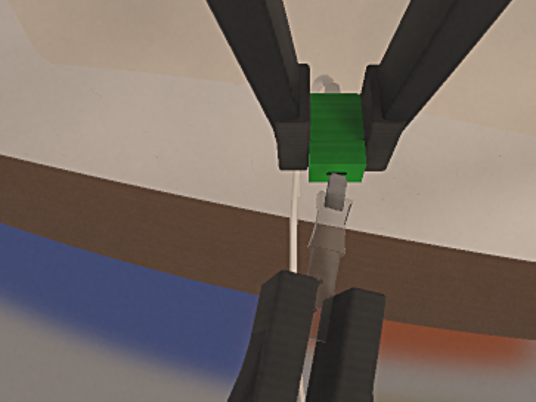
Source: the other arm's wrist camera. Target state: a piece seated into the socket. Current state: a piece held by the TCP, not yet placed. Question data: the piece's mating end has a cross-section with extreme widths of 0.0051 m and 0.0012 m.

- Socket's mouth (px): [336, 173]
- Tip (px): [338, 175]
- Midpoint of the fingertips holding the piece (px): [321, 290]
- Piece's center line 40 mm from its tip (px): [312, 329]
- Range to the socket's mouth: 12.2 cm
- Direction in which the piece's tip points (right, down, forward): [0.18, -0.87, 0.45]
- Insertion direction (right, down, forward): [0.00, -0.89, 0.45]
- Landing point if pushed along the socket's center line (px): [338, 164]
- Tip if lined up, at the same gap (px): [337, 184]

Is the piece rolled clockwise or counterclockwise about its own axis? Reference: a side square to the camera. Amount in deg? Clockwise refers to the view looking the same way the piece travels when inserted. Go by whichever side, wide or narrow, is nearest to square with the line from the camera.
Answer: Unclear from this view: probably between 35.0 degrees clockwise and 1.0 degrees counterclockwise. A closer look or another angle would help.

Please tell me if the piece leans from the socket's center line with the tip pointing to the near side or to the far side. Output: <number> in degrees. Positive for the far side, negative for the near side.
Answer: +1.9

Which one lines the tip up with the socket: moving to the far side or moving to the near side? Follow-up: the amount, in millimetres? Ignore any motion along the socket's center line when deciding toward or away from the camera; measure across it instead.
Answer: Far side, 5.3 mm

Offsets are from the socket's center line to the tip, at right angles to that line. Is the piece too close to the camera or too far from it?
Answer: Too close

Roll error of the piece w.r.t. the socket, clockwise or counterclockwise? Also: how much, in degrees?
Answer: Can't tell exactly from this view: somewhere between 28.0 degrees clockwise and 7.0 degrees counterclockwise. I'd look again from closer, or from another side.

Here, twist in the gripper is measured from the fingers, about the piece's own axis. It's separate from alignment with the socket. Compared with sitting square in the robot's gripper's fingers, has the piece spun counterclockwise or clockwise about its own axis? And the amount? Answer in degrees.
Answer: Can't tell exactly from this view: probably between 8.0 degrees clockwise and 28.0 degrees counterclockwise. A closer look or another angle would help.
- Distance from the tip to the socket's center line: 5.3 mm
